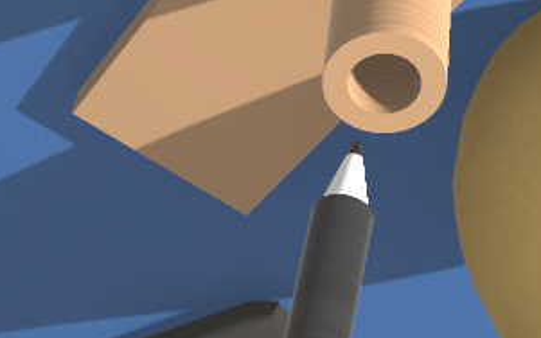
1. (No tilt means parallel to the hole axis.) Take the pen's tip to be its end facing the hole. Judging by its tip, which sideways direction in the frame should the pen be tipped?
Left

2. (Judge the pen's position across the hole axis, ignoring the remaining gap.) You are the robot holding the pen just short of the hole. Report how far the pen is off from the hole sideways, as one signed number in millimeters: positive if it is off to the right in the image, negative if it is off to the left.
-2.8 mm

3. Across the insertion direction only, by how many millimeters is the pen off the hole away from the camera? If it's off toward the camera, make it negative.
+3.7 mm

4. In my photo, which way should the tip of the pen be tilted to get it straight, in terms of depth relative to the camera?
Away from the camera
